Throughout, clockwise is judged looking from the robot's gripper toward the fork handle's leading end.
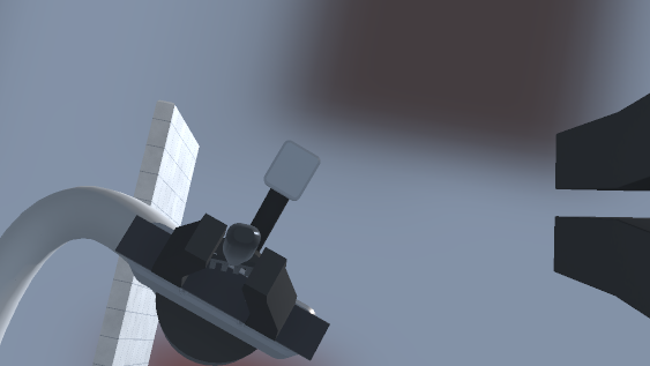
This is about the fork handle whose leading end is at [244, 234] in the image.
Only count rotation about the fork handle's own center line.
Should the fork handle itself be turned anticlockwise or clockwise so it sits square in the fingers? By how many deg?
17.3 deg anticlockwise

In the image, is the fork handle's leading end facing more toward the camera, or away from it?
Toward

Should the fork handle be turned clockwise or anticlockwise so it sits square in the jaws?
Anticlockwise
